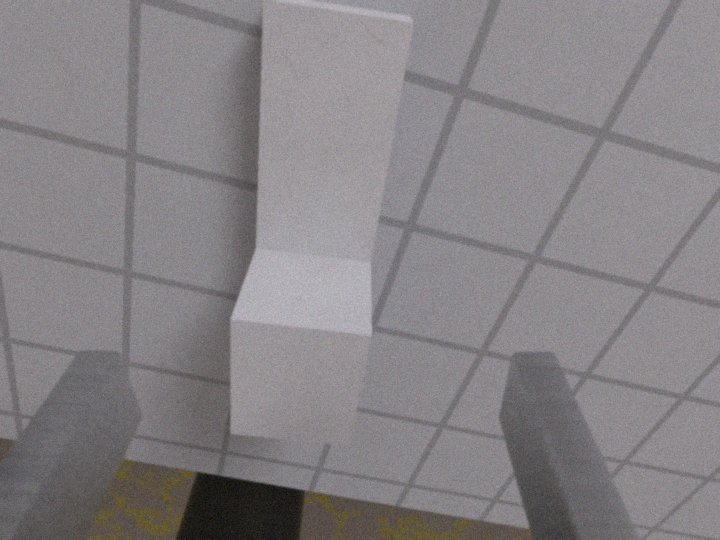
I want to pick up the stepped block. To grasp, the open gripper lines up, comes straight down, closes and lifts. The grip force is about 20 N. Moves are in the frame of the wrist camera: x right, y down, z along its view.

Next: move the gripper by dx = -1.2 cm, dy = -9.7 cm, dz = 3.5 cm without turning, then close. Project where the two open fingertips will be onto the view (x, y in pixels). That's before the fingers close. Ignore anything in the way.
[147, 8] and [424, 6]

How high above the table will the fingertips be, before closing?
2.6 cm

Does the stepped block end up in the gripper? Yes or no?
No
